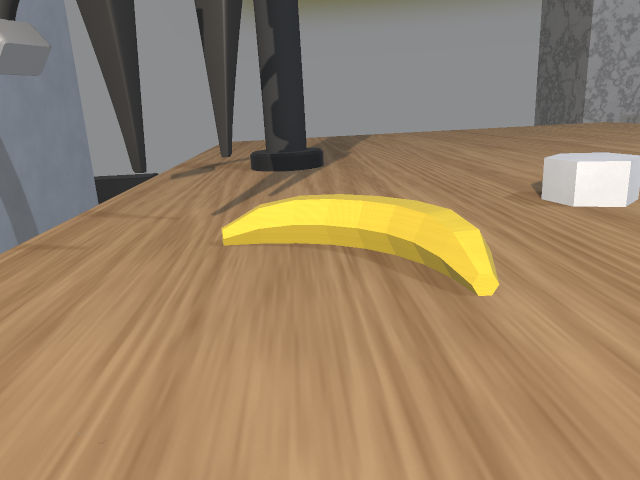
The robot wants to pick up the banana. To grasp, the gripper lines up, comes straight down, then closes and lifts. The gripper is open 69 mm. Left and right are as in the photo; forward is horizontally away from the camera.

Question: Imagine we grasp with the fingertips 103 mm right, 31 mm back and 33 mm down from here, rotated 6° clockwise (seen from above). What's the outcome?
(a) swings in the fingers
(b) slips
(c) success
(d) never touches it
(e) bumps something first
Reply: c
